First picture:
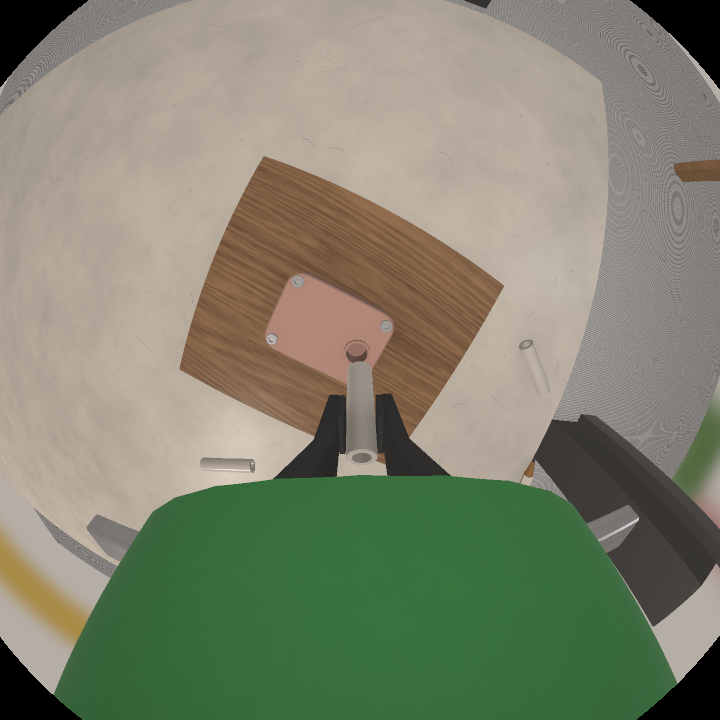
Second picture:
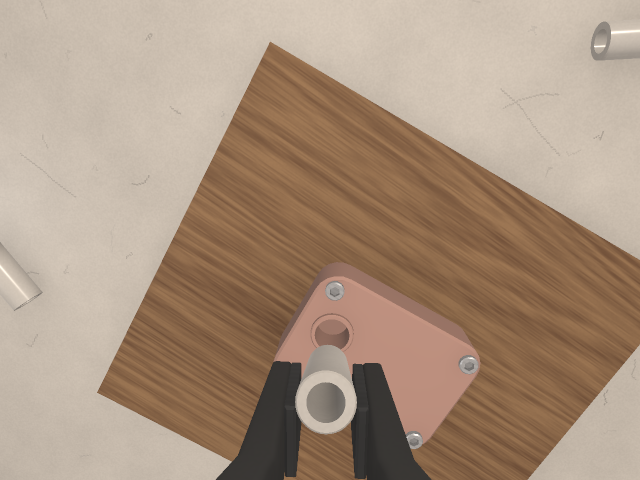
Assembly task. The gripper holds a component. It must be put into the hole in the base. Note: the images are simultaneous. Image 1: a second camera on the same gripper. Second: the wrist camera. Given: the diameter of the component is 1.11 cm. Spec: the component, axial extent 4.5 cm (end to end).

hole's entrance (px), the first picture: (356, 353)
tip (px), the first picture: (359, 370)
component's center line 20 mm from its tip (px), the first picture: (360, 403)
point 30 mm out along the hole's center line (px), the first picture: (358, 375)
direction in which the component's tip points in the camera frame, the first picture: [-0.02, -0.65, 0.76]
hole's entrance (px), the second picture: (332, 335)
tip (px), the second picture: (327, 365)
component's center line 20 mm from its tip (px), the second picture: (327, 377)
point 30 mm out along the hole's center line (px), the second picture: (329, 386)
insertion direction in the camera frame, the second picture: [0.05, -0.23, 0.97]
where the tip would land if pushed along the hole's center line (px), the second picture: (329, 331)
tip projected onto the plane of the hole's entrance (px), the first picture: (358, 355)
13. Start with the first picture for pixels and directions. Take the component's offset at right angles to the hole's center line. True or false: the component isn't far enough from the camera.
False
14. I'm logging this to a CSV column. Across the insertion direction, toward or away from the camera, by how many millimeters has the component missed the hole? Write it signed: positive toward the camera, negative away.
-1.4
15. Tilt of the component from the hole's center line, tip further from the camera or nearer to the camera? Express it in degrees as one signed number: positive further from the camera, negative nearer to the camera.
-20.8
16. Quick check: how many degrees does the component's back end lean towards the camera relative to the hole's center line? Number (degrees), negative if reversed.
-20.8
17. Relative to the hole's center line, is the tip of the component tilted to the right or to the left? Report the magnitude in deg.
2.2 deg right
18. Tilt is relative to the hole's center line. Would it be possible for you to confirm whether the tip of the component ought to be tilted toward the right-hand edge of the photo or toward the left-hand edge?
It ought to be tilted toward the left-hand edge.
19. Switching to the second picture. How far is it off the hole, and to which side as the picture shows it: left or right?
0.8 mm to the left
